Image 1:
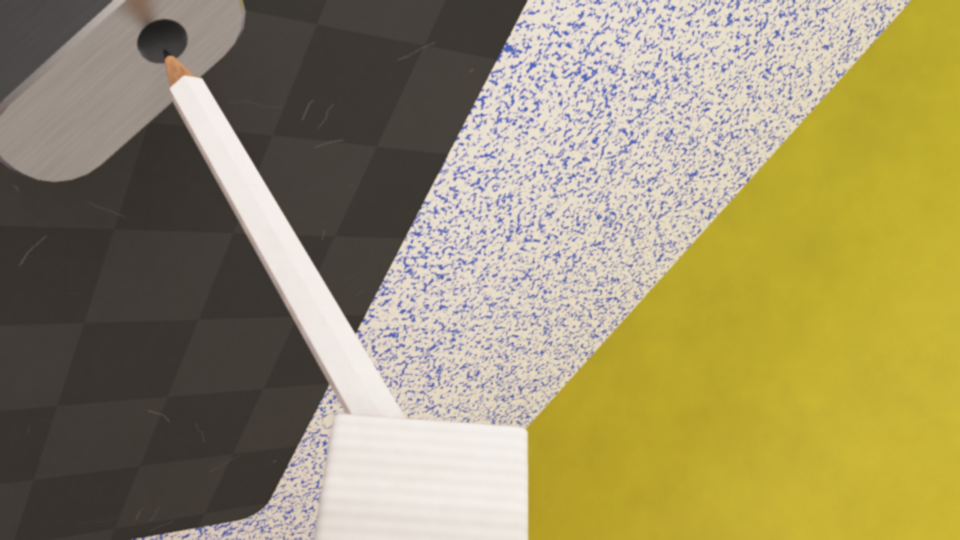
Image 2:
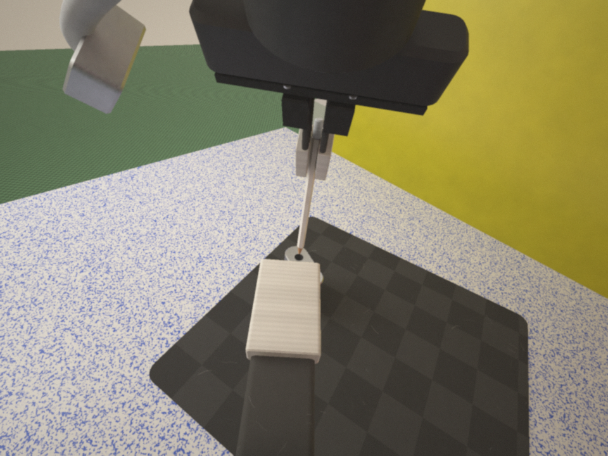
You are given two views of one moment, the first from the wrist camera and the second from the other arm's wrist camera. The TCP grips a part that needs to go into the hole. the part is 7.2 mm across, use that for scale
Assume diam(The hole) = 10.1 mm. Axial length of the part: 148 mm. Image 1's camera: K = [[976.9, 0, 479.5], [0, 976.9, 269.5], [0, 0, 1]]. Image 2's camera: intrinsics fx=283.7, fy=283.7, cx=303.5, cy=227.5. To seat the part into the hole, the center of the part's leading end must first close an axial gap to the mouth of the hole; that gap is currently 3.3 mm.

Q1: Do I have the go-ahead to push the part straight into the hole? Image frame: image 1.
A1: Yes. It's lined up and straight, so slide it straight in.
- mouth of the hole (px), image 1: (162, 41)
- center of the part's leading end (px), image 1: (164, 50)
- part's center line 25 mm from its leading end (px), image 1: (206, 123)
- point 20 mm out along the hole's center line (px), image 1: (195, 97)
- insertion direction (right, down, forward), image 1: [-0.49, -0.66, 0.57]
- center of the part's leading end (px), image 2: (299, 255)
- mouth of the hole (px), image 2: (298, 257)
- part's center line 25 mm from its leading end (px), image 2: (301, 238)
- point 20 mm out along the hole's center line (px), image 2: (300, 244)
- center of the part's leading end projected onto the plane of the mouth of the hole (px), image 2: (298, 257)
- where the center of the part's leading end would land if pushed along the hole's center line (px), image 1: (159, 42)
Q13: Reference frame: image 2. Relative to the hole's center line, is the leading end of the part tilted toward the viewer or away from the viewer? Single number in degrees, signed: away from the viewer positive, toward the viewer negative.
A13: 0.0
